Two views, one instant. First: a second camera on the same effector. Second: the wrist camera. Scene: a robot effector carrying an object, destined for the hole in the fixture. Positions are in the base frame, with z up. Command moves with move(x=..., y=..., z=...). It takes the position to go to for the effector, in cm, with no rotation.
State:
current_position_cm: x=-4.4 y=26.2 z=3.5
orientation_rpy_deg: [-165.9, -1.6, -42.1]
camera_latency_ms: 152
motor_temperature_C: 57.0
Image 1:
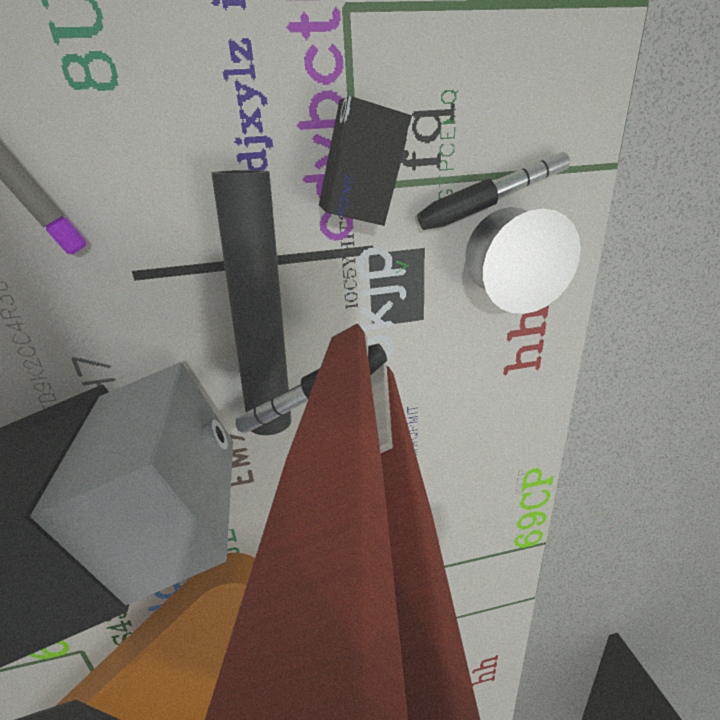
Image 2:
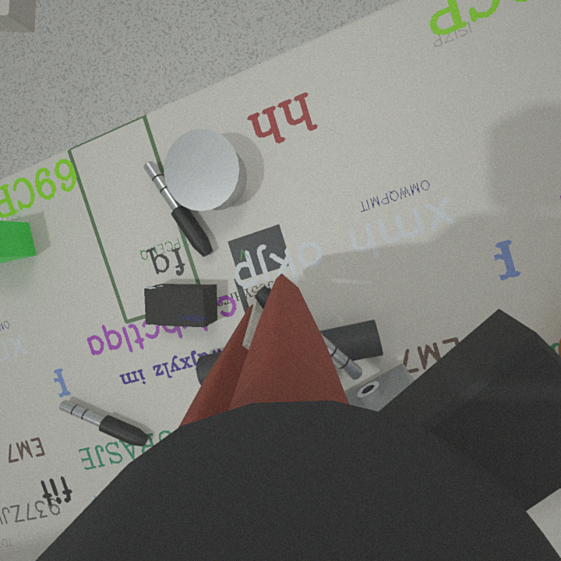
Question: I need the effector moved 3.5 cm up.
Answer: move(x=-4.4, y=26.2, z=7.0)

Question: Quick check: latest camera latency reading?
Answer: 152 ms
